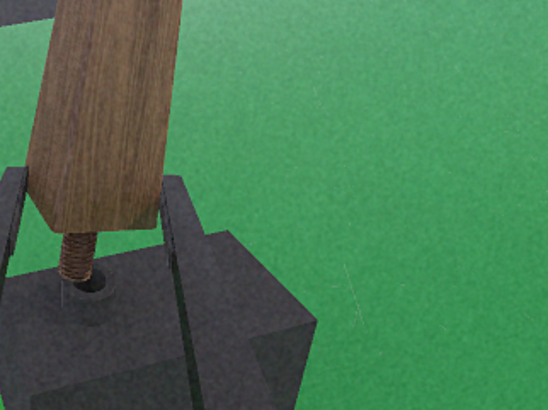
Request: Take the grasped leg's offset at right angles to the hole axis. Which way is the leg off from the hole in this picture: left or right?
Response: left
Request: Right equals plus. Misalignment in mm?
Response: -4.3 mm
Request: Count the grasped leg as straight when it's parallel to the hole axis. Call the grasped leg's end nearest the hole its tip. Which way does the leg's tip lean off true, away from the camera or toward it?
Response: Toward
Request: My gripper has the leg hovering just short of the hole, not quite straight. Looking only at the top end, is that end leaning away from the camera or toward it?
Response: Away from the camera.
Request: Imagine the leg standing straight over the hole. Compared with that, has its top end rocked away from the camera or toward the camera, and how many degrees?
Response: Away from the camera, 9 degrees.
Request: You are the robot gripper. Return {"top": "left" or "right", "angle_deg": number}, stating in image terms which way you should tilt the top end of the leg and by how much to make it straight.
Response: {"top": "left", "angle_deg": 7}
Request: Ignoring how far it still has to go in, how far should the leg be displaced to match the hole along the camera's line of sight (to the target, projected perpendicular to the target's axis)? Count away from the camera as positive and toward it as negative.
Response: +3.9 mm
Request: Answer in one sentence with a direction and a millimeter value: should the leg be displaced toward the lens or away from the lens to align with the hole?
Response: It should be displaced 3.9 mm away from the lens.
